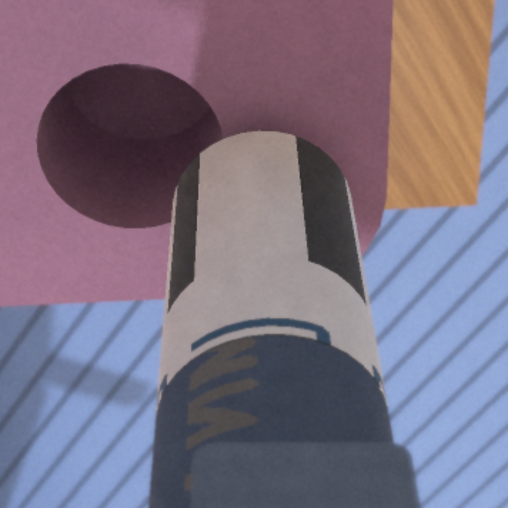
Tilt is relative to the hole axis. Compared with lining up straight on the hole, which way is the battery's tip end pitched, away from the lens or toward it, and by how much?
Away from the lens, 2.0°
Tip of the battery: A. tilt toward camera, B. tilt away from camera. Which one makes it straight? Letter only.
A
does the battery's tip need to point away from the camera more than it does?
no
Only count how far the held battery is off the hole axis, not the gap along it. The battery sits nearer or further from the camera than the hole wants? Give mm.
Further, 5.2 mm.
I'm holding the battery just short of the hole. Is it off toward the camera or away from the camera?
It's off away from the camera.
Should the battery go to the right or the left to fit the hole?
It should go to the left.
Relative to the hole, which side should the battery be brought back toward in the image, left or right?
Left
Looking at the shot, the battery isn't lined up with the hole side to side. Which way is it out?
Right
